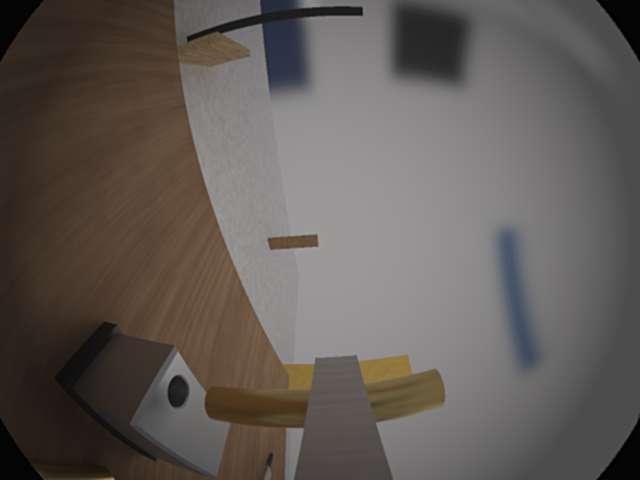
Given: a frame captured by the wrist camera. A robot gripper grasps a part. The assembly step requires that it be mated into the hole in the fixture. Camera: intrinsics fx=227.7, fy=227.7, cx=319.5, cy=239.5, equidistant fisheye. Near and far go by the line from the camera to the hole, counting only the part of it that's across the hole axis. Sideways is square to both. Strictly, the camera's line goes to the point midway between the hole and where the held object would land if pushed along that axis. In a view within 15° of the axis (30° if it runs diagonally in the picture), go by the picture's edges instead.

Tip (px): [215, 403]
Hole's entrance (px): [179, 392]
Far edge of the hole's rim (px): [188, 394]
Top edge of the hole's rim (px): [181, 376]
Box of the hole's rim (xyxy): [168, 376, 188, 408]
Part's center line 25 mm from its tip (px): [282, 408]
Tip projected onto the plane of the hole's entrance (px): [176, 394]

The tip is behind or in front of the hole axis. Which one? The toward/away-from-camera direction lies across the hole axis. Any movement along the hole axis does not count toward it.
In front

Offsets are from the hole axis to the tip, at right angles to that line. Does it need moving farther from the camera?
Yes.

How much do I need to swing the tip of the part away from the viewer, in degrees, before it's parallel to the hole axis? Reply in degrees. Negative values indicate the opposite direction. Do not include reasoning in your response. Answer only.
-6

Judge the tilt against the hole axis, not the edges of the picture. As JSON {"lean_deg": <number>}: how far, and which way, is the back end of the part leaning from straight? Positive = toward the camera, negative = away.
{"lean_deg": 6}

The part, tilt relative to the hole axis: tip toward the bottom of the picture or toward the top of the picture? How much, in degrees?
Down, 2°

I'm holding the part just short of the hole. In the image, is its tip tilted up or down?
Down
